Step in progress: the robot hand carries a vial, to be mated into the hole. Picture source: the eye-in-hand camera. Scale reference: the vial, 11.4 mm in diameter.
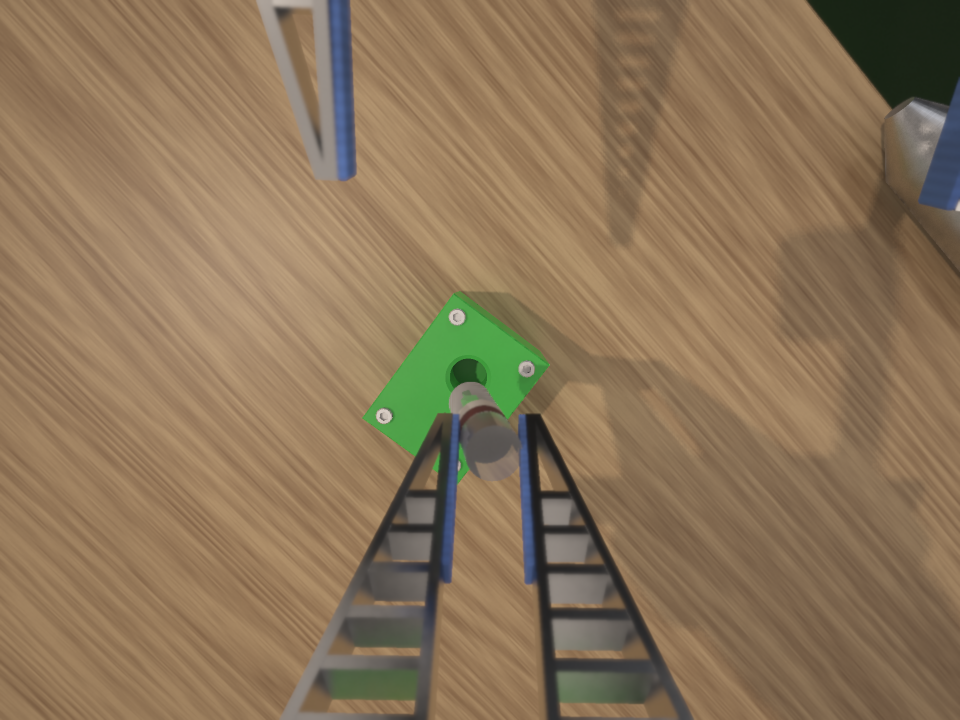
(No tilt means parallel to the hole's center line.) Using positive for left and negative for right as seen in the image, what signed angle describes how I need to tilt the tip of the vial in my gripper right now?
-9°
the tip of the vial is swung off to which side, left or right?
left
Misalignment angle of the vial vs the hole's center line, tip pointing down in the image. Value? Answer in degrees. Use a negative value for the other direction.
-3
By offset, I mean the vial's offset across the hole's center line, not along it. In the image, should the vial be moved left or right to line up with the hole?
Left
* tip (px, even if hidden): (469, 402)
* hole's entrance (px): (468, 377)
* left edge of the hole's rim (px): (449, 377)
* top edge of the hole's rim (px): (468, 359)
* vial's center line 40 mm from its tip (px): (493, 452)
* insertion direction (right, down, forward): [0.02, -0.13, 0.99]
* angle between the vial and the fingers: 29°
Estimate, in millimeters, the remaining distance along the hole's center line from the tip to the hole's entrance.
Can't tell exactly from nearly end-on: roughly 30 to 50 mm. A side view would settle it.
